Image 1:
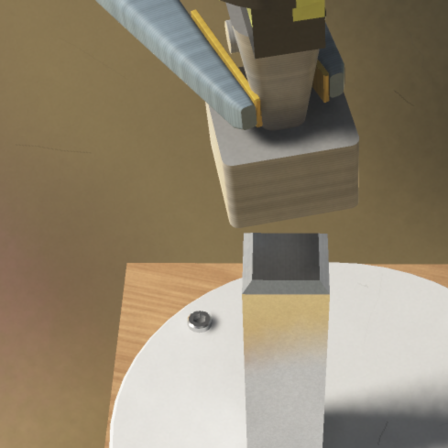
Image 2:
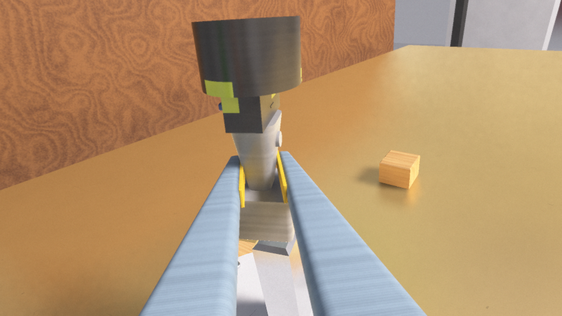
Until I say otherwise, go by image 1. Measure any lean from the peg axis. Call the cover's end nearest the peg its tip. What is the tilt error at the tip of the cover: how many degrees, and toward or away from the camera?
5.5° away from the camera

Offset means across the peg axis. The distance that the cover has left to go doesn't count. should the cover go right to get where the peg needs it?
yes

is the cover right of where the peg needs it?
no

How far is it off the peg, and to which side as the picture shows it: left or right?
1 mm to the left

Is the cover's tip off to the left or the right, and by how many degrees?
The right, 2.8°

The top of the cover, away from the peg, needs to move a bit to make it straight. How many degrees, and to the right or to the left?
2.8° to the right

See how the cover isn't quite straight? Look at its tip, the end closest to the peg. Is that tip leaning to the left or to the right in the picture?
Right

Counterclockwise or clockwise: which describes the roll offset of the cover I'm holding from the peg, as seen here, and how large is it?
Counterclockwise, 11.3°.

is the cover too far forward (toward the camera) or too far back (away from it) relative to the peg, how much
too far back, 8 mm

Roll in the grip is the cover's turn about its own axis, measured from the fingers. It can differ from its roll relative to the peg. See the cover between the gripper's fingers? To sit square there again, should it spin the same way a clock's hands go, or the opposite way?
It should spin the opposite way to a clock's hands, by 15.1°.

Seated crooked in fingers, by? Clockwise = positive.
+15.1°

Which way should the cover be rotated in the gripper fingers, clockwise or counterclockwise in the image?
Counterclockwise
